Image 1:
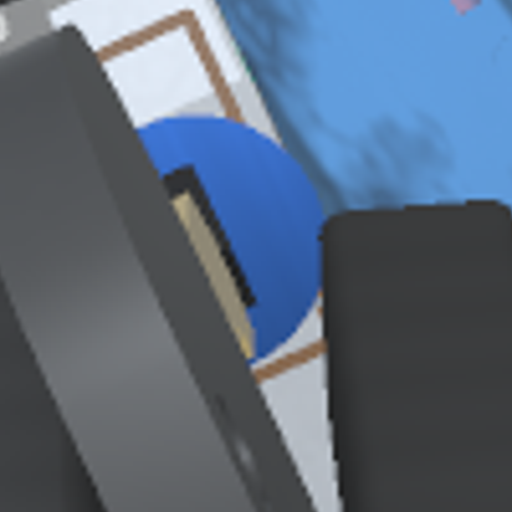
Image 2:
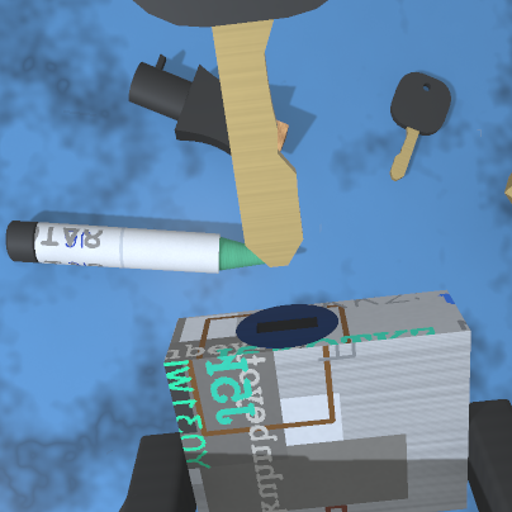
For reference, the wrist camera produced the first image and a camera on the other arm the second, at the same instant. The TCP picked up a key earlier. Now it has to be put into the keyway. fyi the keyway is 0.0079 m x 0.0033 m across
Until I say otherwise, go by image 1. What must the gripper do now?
It's lined up and straight, so push it straight in.
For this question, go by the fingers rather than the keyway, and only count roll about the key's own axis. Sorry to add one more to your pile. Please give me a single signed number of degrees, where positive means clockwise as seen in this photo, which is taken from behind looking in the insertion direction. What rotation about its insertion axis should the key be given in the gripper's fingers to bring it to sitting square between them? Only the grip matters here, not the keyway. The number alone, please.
20
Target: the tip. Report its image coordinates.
(195,268)
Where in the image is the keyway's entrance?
(195,246)
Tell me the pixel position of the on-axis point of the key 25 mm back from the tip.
(192,354)
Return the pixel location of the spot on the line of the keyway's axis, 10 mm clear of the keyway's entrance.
(196,272)
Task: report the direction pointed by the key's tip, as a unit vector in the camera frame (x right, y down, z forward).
[0.03, -0.07, 1.00]
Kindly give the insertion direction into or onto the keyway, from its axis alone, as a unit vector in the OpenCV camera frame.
[0.02, -0.06, 1.00]
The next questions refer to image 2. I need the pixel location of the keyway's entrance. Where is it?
(287,325)
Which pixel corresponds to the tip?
(279,262)
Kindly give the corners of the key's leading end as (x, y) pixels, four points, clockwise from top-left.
(270,259), (287,257), (288,265), (269,267)
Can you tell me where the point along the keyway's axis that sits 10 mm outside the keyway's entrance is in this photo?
(277,250)
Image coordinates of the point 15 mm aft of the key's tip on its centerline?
(262,134)
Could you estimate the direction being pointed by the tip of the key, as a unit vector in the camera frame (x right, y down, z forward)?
[0.10, 0.86, 0.50]
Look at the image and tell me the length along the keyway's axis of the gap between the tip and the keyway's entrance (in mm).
8.5
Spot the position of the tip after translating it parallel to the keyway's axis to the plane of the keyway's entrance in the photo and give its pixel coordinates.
(286,325)
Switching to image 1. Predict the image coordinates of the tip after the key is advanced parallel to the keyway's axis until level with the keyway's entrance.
(194,246)
